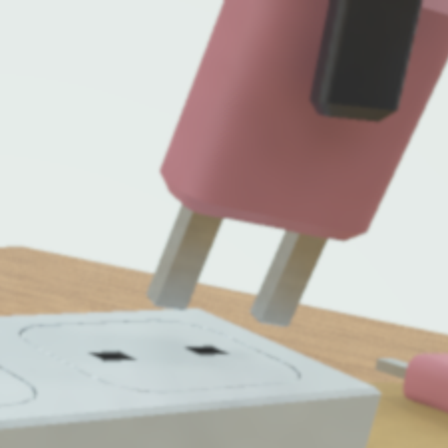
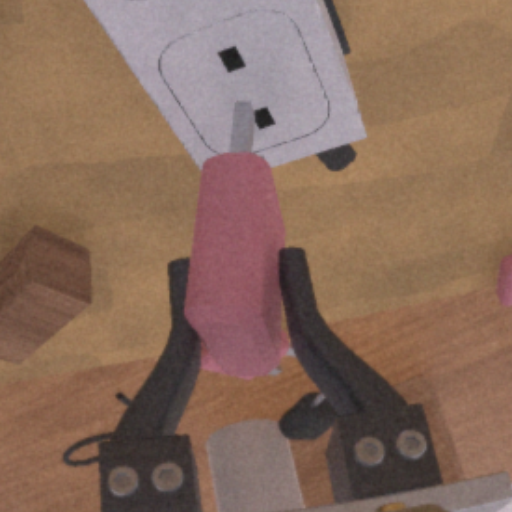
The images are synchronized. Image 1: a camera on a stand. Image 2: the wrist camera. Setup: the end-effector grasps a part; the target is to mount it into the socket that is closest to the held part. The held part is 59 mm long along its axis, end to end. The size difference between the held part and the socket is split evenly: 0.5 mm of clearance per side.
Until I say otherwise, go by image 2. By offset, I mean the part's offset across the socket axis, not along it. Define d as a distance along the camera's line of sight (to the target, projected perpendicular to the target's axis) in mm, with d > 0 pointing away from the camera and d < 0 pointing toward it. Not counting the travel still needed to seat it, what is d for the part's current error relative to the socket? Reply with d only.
9.3

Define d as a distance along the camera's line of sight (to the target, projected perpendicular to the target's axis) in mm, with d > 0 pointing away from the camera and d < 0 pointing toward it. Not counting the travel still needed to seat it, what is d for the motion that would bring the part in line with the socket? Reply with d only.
-9.3

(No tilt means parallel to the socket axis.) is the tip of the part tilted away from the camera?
no

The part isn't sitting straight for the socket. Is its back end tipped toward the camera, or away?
Away

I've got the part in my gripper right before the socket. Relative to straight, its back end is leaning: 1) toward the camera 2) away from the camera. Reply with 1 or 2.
2

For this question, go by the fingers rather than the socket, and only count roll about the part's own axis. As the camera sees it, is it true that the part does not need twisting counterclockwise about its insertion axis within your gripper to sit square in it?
Yes

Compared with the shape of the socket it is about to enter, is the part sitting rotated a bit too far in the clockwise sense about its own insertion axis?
Yes

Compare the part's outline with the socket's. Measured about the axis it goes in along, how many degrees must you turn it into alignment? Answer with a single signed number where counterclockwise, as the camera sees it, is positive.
+12 degrees

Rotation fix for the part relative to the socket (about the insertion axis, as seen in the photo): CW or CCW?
CCW

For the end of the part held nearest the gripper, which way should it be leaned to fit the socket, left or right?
right

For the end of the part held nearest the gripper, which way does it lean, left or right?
left
